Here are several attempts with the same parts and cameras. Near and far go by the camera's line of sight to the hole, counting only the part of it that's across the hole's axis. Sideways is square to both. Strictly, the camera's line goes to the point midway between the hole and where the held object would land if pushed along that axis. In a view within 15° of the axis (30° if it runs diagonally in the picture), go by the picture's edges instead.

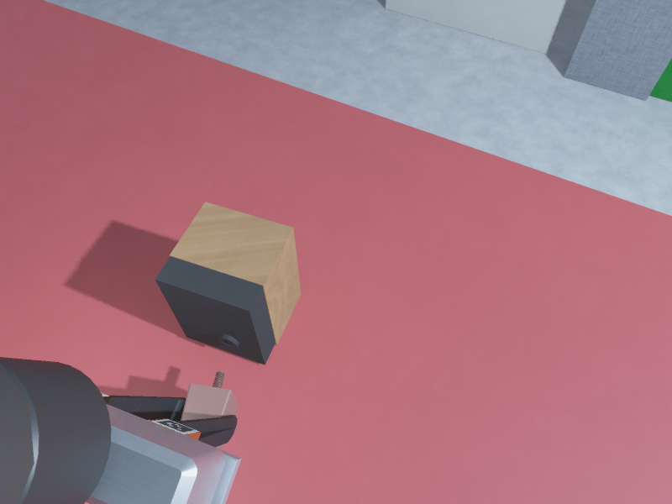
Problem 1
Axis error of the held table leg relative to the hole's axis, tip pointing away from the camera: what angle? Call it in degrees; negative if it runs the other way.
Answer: +4
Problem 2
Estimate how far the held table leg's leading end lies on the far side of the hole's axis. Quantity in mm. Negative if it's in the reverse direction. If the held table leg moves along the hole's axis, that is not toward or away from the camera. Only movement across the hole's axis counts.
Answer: -8.0
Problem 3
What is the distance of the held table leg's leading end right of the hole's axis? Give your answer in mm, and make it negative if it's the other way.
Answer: +5.2
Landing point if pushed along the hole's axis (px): [236, 343]

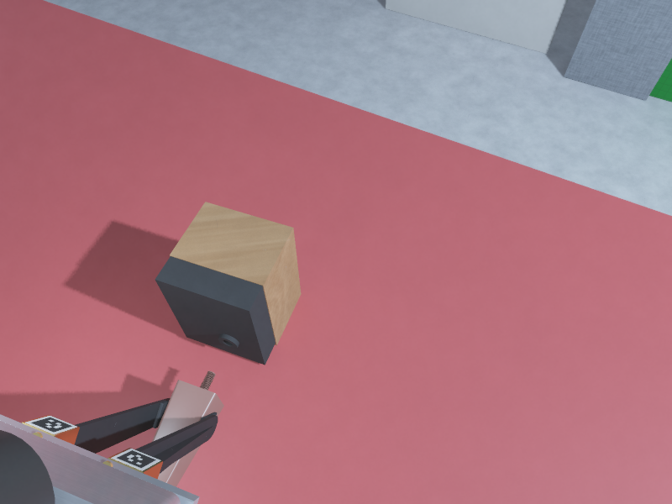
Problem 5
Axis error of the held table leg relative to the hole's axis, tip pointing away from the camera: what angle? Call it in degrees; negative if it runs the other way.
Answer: -2
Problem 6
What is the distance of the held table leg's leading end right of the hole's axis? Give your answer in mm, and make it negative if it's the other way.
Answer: -0.2
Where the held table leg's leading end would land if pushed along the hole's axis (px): [227, 343]

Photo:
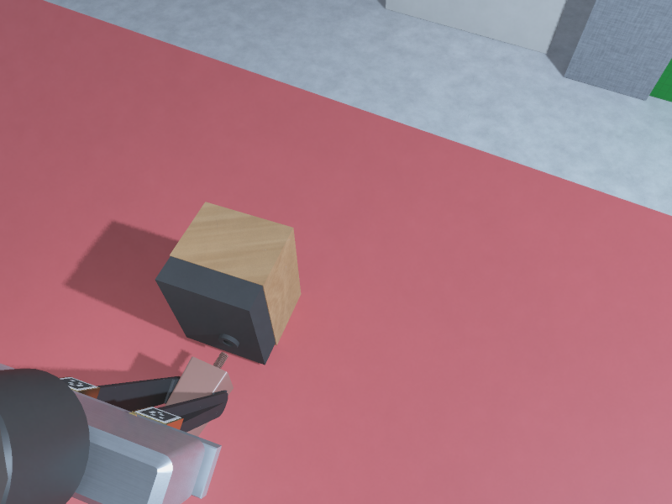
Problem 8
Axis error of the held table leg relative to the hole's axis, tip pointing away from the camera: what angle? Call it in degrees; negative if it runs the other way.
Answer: +1
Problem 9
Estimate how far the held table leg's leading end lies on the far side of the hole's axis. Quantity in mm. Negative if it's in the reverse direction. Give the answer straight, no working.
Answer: -1.2
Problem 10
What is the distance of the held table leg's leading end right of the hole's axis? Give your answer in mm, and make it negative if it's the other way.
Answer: +1.7
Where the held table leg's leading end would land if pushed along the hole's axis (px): [230, 344]

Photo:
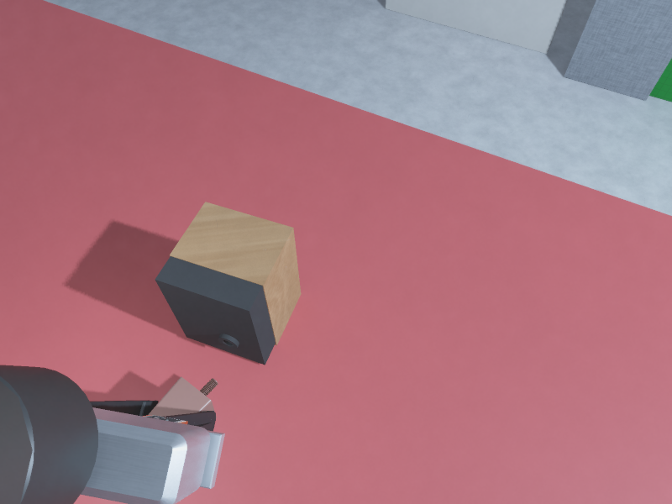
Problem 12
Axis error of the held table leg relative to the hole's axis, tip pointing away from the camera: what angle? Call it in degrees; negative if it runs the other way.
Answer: +1
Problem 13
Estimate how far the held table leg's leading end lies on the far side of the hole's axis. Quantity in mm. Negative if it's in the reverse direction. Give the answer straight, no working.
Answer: 0.0
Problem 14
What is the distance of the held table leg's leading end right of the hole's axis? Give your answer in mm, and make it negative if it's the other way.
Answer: +4.2
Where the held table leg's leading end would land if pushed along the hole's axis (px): [233, 346]

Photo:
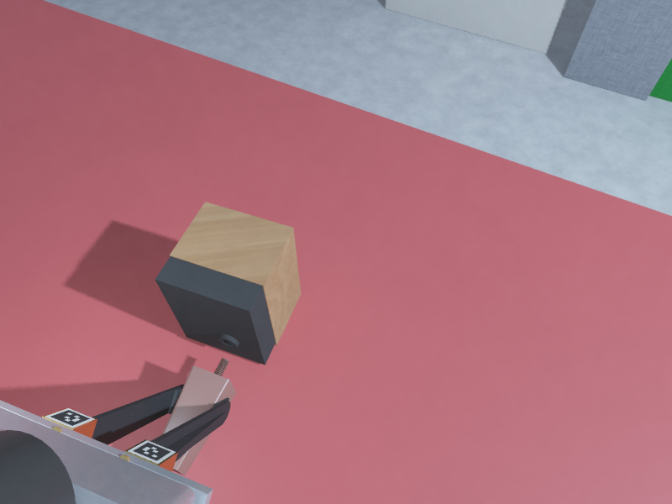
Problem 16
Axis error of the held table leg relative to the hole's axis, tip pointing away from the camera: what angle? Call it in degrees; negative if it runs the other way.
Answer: -2
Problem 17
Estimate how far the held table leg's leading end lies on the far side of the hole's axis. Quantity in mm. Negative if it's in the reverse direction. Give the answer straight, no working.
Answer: +2.3
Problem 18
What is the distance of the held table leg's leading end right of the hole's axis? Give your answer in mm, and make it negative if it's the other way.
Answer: +3.9
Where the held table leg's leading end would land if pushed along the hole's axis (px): [232, 346]

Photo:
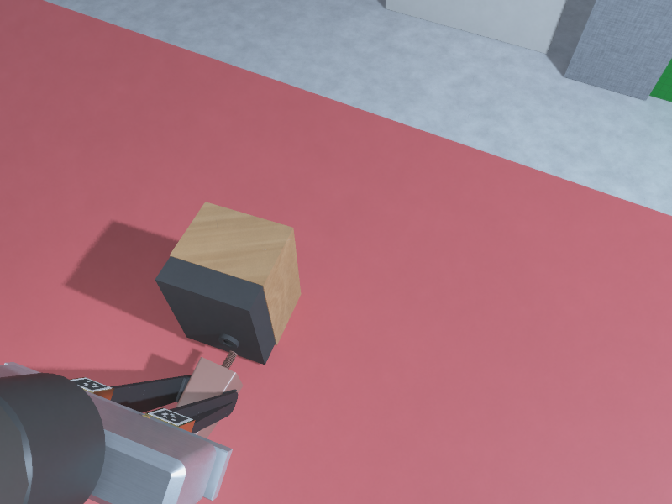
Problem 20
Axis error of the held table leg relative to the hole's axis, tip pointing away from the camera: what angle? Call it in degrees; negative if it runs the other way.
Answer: -4
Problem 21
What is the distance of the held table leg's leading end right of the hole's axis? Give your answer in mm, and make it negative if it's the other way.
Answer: +6.5
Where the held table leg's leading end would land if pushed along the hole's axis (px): [236, 347]

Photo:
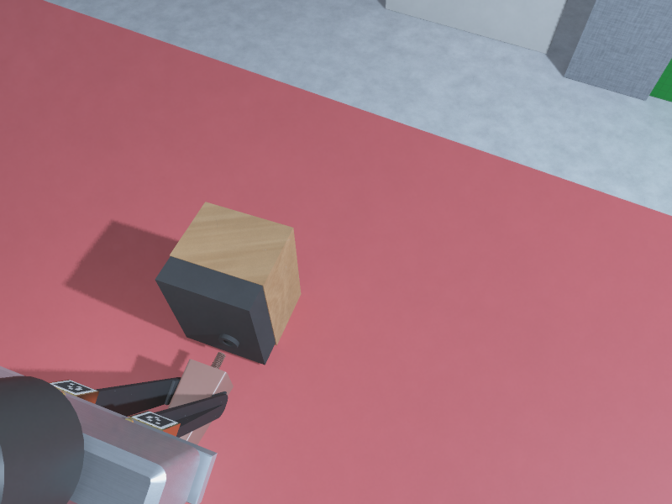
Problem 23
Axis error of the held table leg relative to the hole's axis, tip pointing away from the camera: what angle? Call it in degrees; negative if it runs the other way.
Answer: 0
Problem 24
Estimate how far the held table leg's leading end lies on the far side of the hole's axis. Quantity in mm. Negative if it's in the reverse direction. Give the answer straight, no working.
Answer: 0.0
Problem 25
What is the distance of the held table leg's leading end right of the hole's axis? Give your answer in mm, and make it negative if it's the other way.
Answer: 0.0
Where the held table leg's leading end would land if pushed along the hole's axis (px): [227, 343]

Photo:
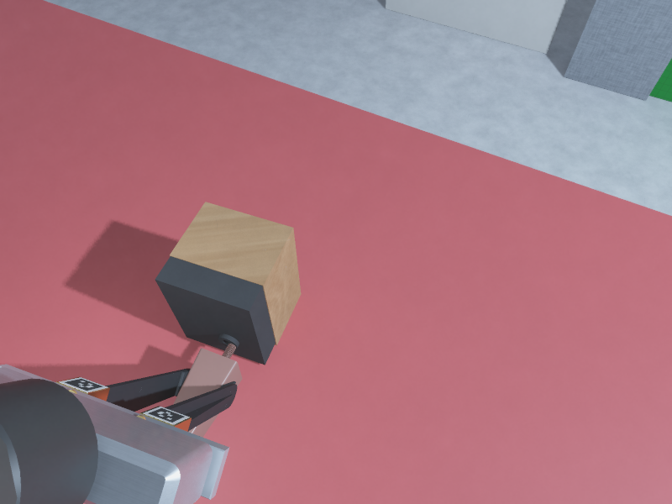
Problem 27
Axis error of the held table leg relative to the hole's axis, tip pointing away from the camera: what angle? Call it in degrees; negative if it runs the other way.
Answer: +3
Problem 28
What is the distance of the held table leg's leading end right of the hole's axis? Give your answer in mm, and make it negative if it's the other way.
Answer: +3.6
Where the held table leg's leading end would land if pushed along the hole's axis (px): [232, 345]
